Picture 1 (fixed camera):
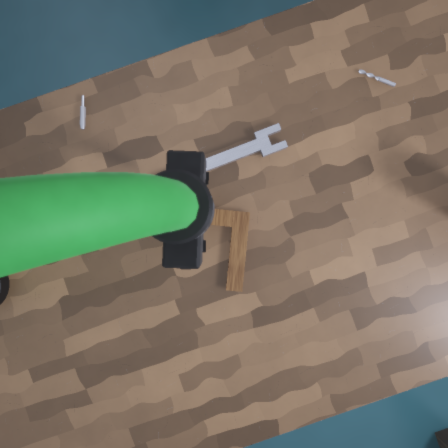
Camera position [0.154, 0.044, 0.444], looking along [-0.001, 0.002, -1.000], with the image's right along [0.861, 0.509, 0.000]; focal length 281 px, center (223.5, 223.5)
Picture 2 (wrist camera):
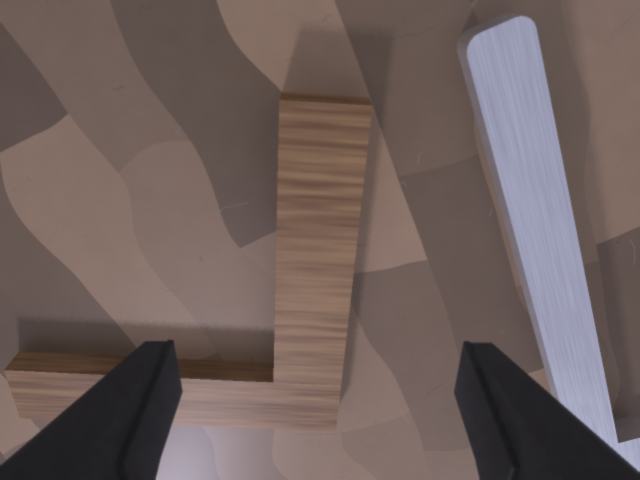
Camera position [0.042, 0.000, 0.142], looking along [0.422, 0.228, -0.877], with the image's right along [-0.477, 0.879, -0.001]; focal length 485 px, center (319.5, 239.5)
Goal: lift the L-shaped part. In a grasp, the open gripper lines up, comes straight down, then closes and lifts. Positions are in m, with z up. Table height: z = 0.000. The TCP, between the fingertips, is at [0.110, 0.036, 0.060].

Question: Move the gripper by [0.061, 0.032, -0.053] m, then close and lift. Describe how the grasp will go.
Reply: A finger hits the L-shaped part on the way in.

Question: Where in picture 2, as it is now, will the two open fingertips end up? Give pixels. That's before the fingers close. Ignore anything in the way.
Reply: [235, 402] and [396, 403]
